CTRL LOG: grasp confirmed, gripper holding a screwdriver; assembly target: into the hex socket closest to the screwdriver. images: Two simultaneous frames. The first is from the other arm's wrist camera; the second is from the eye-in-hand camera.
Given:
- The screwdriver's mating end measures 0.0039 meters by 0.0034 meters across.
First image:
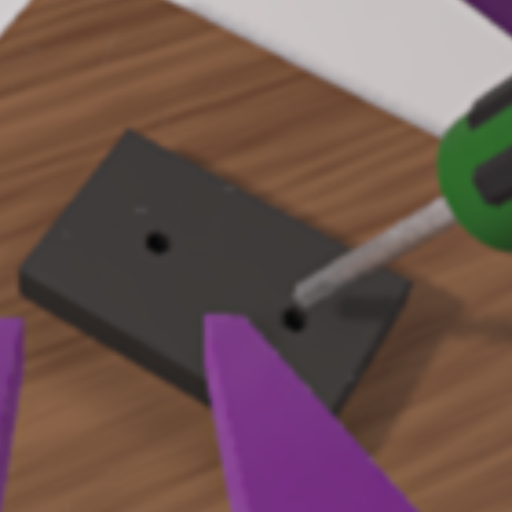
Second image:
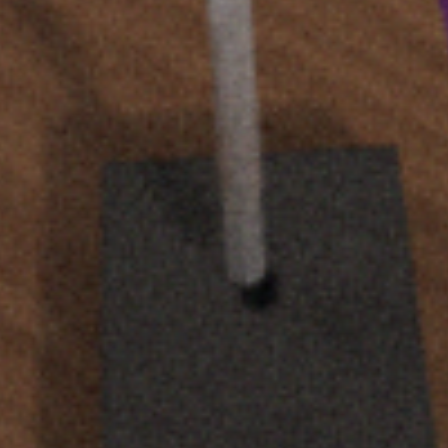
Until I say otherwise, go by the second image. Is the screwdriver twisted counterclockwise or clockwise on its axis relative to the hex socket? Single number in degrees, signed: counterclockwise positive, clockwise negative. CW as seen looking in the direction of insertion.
-2
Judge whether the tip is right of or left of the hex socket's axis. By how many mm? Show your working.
Tip at x=246, y=267, hex socket at x=259, y=286
Gap along the axis ≈ 5.3 mm
Pushed straight in, it lands at x=245, y=285
Its miss has a component of 14.4 px left
Scale that way ≈ 10.25 px/mm
Offset = 14.4 / 10.25 = 1.4 mm
Answer: left, 1.4 mm
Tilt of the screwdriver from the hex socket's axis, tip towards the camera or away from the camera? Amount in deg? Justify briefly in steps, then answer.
Tip at x=246, y=267
30 mm back along its center line: x=229, y=16
If it were straight, that would be at x=251, y=149
The difference has a component of 141.0 px away from the camera
At about 12.45 px/mm, that's 141.0 / 12.45 = 11.3 mm
Its top leans asin(11.3 / 30) = 22° that way, so its tip points towards the camera
Answer: towards, 22 degrees
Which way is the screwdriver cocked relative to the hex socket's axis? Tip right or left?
right
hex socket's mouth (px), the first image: x=295, y=318
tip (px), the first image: x=305, y=295
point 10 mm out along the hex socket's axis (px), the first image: x=303, y=286
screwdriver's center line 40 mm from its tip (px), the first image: x=456, y=207
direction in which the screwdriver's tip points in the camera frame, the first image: [-0.37, 0.35, 0.86]
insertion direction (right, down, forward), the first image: [-0.03, 0.54, 0.84]
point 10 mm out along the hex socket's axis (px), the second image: x=261, y=252
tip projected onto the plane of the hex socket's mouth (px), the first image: x=300, y=312
